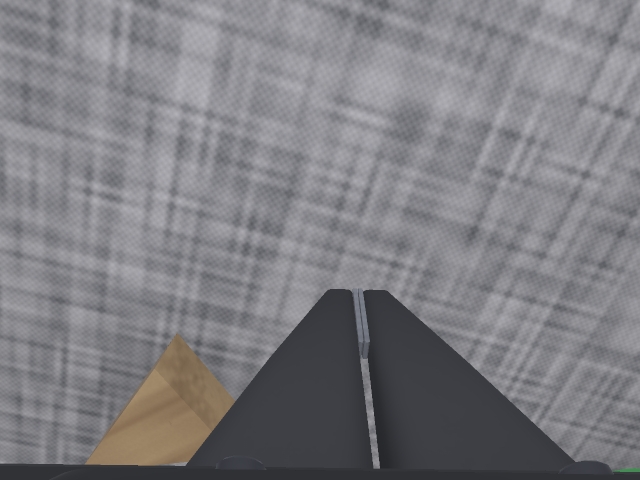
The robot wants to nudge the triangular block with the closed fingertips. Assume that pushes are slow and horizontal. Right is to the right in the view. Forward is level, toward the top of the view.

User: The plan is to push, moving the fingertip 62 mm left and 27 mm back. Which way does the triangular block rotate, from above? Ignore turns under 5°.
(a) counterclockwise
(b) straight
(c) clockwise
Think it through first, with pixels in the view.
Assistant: The push goes from (356, 296) to (122, 385).
In the view, it goes mostly left.
The center of mass is at (166, 412).
The push's line passes above the center of mass.
Pushing left, above the center of mass, turns it counterclockwise.
Answer: a
